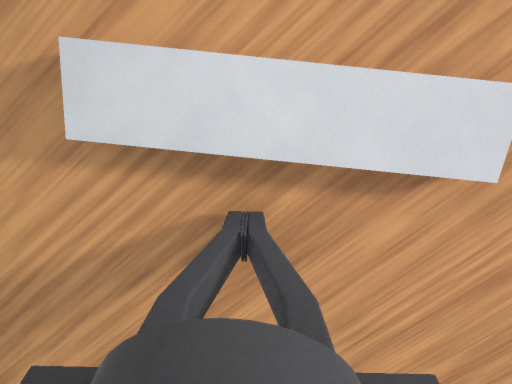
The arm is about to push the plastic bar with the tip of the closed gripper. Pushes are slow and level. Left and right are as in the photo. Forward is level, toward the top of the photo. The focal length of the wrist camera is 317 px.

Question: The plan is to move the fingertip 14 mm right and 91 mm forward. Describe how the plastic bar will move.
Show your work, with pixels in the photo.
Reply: The push goes from [246, 224] to [273, 43].
In the photo, it goes mostly up.
The center of mass is at [286, 112].
The push's line passes left of the center of mass.
Pushing up, left of the center of mass, turns it clockwise.
Answer: It slides, and turns clockwise by about 25° (seen from above).
